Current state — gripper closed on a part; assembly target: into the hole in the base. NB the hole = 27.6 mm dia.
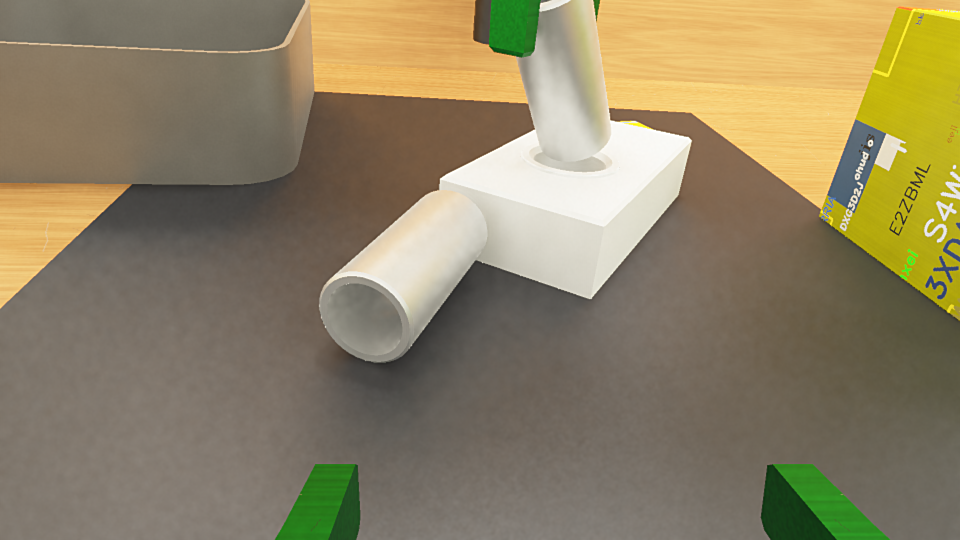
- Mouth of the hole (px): [570, 157]
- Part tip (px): [574, 135]
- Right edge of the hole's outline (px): [607, 162]
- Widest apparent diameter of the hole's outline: 73 px
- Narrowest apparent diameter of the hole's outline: 23 px
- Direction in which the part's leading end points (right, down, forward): [0.27, 0.58, 0.77]
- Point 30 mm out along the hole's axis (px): [582, 76]
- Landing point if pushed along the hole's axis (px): [571, 158]
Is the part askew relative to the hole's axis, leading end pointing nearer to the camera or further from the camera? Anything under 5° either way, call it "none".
Further
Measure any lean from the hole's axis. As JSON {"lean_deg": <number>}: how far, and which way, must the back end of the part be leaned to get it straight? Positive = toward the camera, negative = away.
{"lean_deg": -27}
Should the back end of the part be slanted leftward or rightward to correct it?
It should be slanted rightward.
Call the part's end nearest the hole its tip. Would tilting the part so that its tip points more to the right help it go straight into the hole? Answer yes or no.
no
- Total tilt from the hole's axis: 31°
